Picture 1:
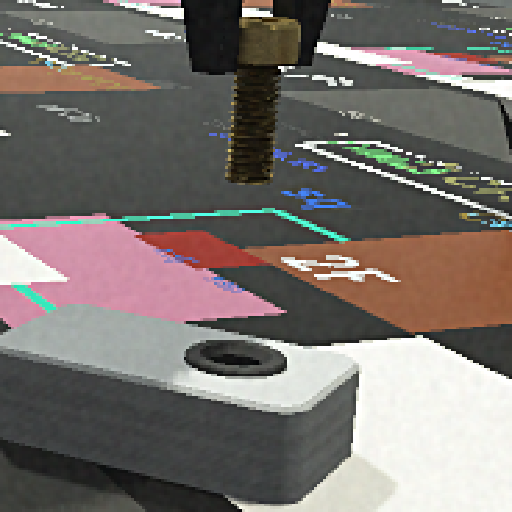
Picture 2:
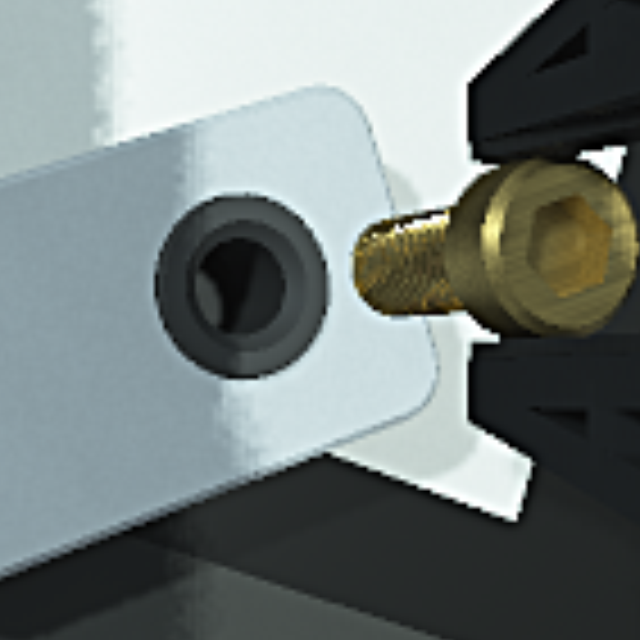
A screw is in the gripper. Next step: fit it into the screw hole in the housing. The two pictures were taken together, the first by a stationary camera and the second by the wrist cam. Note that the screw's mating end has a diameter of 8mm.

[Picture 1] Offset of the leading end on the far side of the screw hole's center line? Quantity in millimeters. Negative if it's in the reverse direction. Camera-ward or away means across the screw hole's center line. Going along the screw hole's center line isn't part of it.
0.0
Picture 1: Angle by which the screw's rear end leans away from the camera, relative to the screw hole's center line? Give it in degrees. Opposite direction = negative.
0
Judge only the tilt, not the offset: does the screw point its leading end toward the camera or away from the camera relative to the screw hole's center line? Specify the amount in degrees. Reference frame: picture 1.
0 degrees
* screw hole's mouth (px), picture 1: [235, 354]
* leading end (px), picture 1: [249, 180]
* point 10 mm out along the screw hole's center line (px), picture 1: [240, 298]
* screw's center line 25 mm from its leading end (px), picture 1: [261, 26]
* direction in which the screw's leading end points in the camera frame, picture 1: [-0.04, 0.96, 0.29]
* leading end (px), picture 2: [393, 268]
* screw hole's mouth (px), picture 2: [247, 286]
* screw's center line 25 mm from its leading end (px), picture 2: [560, 246]
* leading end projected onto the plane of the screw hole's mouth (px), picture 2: [246, 286]
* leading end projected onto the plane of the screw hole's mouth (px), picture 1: [235, 354]
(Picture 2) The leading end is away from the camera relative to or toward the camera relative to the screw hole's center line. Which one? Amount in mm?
0.0 mm
